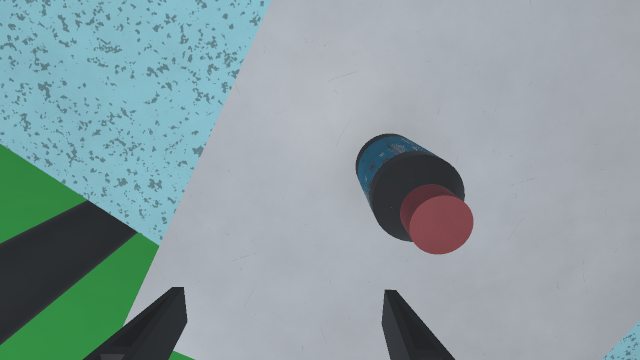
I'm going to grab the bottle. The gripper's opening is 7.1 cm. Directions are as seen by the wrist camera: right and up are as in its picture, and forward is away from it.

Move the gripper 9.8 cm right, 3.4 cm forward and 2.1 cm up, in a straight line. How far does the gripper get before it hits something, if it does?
About 9.5 cm
